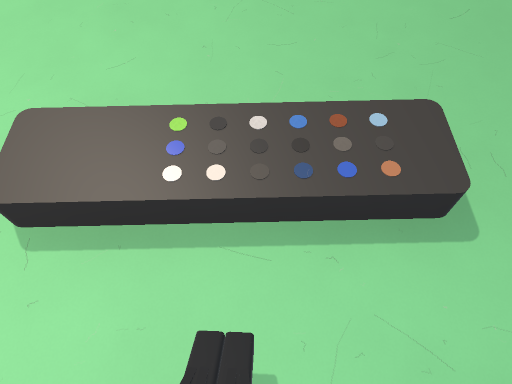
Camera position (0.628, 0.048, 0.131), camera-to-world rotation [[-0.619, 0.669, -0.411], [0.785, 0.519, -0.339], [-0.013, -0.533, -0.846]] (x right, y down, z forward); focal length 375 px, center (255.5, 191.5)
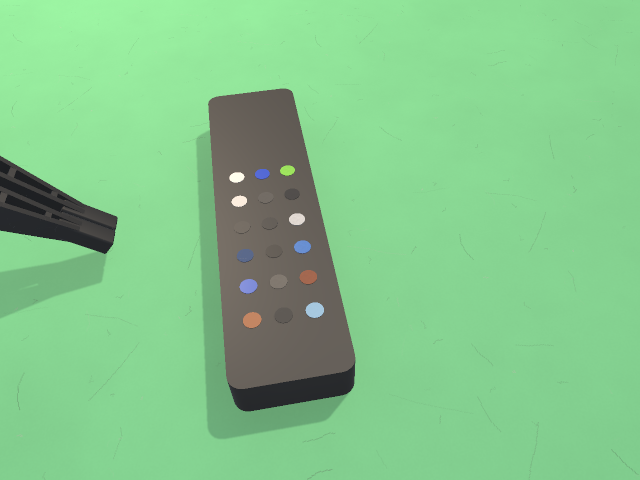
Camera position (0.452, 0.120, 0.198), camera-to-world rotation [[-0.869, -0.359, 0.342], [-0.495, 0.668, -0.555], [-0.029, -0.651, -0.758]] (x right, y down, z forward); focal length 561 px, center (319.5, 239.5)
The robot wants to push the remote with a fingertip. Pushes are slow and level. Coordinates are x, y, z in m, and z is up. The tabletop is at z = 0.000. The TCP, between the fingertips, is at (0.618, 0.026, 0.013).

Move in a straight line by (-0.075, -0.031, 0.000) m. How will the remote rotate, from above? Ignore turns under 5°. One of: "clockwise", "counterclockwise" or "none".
counterclockwise
